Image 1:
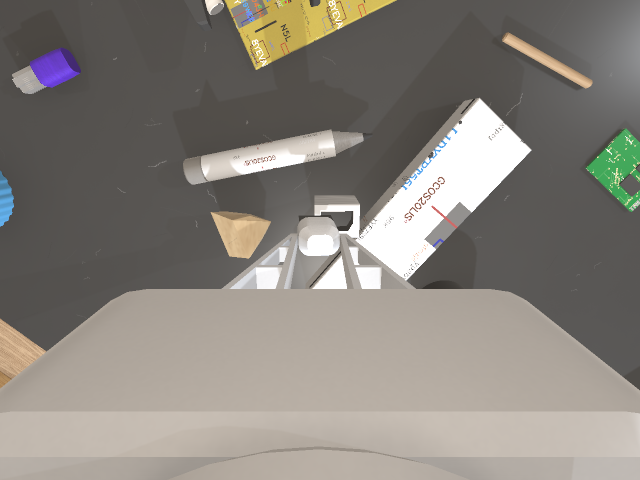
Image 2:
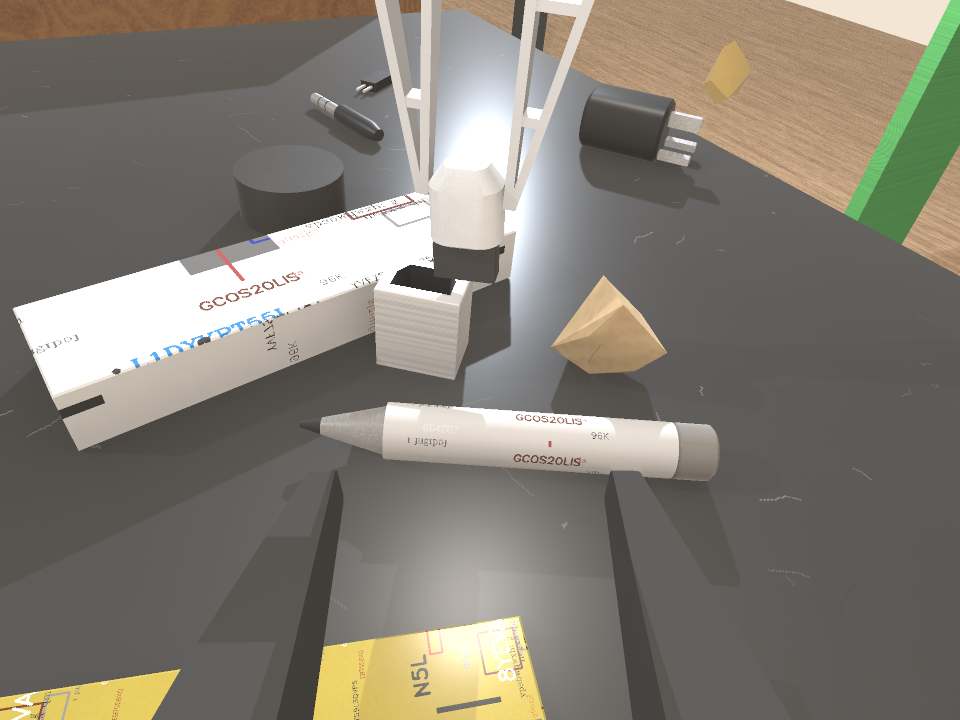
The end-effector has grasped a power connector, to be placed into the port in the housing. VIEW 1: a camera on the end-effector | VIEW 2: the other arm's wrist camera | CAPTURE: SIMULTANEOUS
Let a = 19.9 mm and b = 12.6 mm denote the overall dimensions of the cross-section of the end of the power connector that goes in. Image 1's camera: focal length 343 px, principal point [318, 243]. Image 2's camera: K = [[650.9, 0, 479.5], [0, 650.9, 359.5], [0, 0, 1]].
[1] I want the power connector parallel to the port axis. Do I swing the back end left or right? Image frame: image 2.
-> right

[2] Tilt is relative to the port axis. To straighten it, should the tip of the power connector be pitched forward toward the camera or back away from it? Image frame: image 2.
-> The tip should be pitched back away from the camera.

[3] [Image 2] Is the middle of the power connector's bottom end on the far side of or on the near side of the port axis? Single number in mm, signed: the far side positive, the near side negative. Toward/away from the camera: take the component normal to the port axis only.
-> -2.4

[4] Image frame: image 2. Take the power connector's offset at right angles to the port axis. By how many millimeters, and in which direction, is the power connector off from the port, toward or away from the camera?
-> 2.4 mm toward the camera

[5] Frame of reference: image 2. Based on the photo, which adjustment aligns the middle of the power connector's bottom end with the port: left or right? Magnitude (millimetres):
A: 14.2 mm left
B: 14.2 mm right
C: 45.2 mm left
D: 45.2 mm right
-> A
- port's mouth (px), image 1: [337, 221]
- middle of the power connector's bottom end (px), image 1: [314, 225]
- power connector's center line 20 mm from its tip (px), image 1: [317, 234]
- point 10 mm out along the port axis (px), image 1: [338, 225]
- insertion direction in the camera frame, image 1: [-0.01, -0.31, 0.95]
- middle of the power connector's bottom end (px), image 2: [468, 270]
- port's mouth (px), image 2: [425, 278]
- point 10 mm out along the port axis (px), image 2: [426, 253]
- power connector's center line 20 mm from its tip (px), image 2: [467, 215]
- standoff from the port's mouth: 5.8 mm
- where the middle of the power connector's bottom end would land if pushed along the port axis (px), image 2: [467, 285]
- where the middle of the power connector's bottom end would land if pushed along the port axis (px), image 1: [314, 222]

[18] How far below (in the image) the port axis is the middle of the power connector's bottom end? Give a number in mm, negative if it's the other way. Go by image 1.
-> +0.8

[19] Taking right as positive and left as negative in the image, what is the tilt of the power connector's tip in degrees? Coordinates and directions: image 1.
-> -5°
